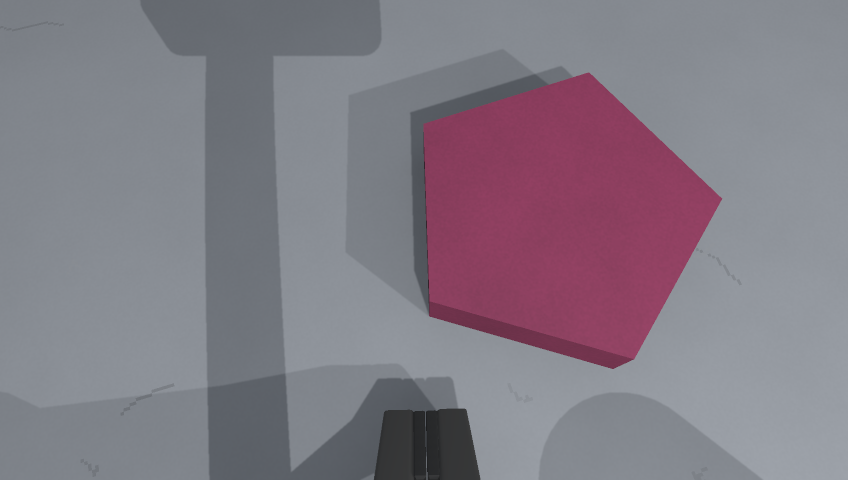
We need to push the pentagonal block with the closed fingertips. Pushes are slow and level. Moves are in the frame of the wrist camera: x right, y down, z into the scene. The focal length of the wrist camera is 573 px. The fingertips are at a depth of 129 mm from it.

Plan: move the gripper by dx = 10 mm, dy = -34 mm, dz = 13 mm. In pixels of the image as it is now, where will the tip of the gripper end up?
(466, 275)

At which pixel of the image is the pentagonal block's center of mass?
(552, 215)

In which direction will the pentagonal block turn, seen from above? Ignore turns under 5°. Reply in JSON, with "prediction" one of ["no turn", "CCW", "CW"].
{"prediction": "CW"}
